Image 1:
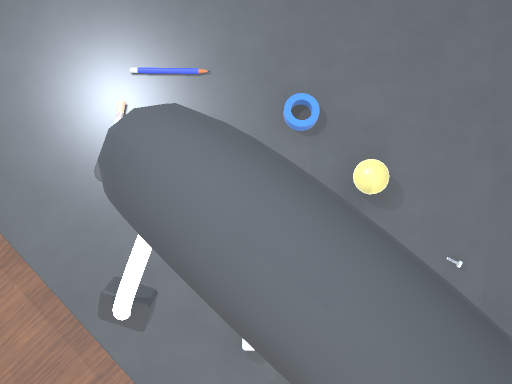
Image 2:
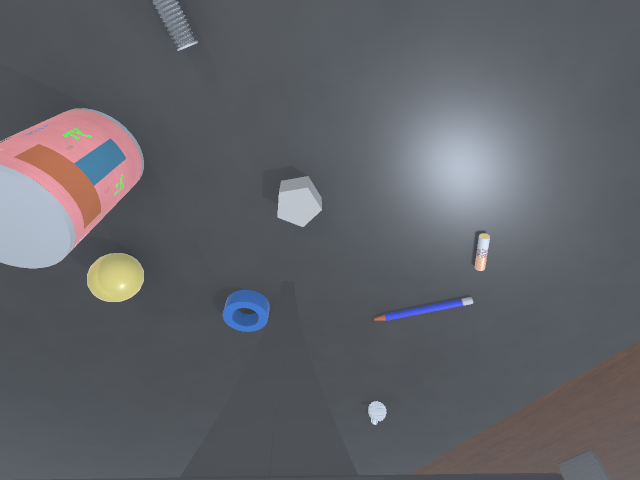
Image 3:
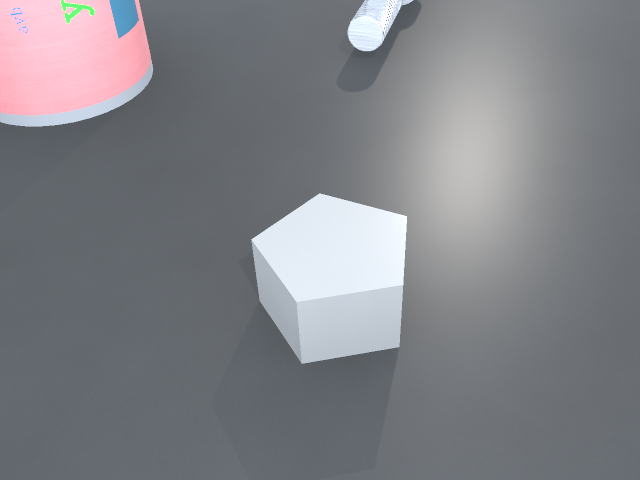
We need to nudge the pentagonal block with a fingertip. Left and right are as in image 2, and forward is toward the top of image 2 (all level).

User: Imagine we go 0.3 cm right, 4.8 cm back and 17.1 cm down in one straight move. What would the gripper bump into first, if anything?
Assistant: The pentagonal block
